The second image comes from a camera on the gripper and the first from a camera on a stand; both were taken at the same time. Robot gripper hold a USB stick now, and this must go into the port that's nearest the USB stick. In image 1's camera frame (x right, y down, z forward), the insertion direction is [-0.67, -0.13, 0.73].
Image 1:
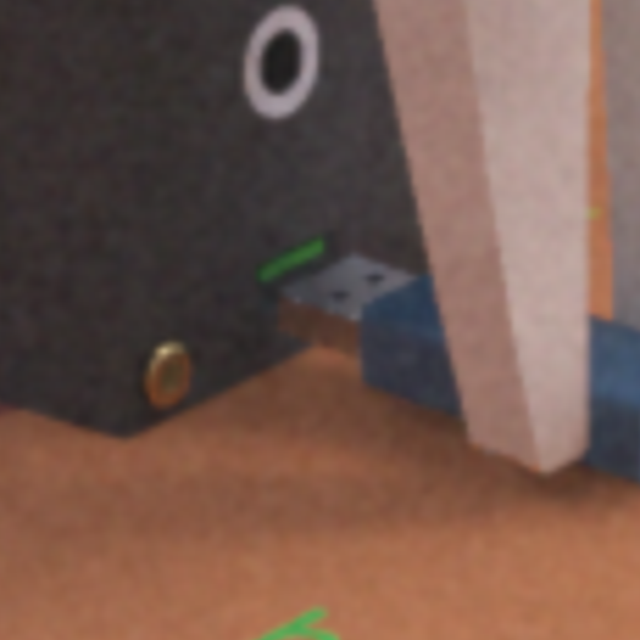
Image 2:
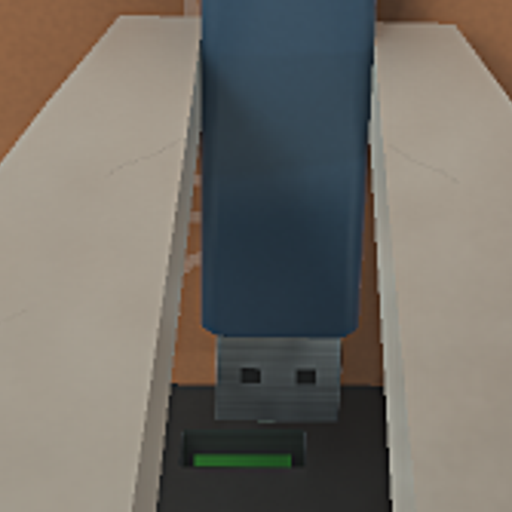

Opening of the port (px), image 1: [298, 270]
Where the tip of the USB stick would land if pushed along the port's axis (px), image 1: [277, 281]
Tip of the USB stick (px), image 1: [316, 292]
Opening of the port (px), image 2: [243, 448]
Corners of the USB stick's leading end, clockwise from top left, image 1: [276, 291], [354, 253], [355, 293], [277, 331]
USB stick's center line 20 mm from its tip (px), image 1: [464, 345]
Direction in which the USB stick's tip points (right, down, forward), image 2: [-0.04, 0.89, 0.45]
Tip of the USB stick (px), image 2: [277, 407]
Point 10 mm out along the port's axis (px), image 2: [243, 373]
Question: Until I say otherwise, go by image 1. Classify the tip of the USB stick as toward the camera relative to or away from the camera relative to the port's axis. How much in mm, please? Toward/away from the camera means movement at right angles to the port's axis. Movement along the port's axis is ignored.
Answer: 2.9 mm toward
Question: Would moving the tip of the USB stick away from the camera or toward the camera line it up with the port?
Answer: Away
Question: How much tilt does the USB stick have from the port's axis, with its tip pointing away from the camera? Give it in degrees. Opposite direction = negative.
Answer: -1
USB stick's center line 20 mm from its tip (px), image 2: [282, 239]
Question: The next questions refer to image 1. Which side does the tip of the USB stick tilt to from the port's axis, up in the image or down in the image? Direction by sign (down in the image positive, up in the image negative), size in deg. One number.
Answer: -3
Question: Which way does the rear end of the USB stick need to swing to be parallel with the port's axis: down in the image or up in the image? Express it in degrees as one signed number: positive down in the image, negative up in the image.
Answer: -3
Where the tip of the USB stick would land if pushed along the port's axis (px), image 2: [277, 447]
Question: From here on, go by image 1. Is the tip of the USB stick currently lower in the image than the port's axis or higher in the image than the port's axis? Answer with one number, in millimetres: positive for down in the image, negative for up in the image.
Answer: +1.8
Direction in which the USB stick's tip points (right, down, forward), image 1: [-0.67, -0.19, 0.72]
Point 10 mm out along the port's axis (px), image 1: [371, 289]
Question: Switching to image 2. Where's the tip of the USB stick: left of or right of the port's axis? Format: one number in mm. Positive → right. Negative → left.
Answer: +3.4
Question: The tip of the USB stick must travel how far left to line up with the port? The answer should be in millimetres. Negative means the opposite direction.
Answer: +3.4
